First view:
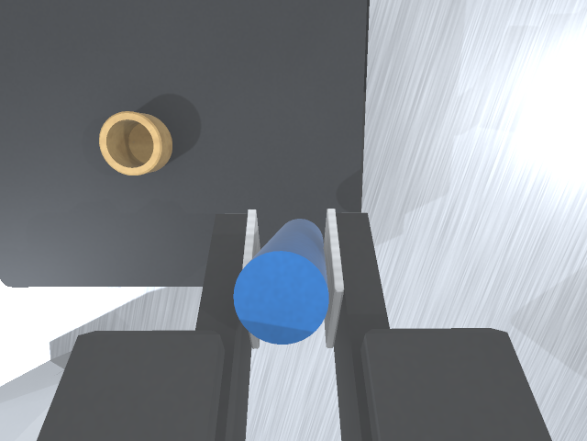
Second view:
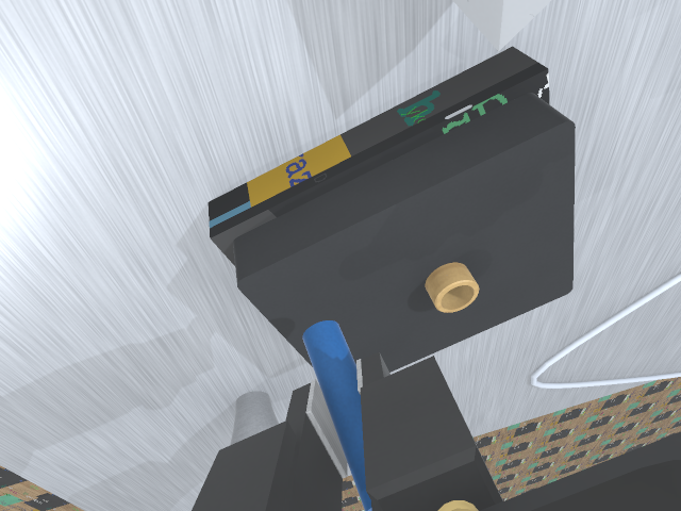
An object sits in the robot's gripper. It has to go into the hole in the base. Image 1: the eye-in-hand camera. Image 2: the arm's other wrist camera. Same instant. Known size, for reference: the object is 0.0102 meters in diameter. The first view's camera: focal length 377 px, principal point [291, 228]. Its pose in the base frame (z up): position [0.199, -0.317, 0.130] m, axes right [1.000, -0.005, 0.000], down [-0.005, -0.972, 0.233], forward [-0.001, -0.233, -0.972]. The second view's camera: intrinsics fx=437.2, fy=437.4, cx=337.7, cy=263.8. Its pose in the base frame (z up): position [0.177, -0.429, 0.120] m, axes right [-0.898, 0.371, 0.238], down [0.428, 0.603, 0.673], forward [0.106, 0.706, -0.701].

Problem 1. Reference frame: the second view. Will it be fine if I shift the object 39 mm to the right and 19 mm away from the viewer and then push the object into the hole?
Not yet. Swing the object's tail end 4 deg to the left and 7 deg toward the viewer, pivoting on its leading end. Then make that move, and push it straight in.
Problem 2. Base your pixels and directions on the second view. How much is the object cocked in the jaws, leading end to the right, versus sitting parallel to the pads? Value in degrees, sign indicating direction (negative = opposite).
-4
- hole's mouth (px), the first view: [129, 144]
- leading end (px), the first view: [299, 241]
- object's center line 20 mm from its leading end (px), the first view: [294, 258]
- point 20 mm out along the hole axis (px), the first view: [81, 146]
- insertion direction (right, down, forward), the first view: [0.00, -0.23, 0.97]
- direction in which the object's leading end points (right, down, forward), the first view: [0.07, -0.10, 0.99]
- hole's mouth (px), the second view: [457, 297]
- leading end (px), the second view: [321, 332]
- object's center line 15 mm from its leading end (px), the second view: [340, 382]
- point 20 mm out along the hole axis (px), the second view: [489, 352]
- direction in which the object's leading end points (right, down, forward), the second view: [-0.35, -0.72, 0.61]
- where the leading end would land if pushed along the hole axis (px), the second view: [316, 313]
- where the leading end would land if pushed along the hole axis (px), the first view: [299, 234]
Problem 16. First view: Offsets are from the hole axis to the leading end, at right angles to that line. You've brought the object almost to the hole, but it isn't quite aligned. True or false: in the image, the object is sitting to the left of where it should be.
False
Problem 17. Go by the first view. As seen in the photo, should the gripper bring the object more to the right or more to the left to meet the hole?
It should bring it more to the left.
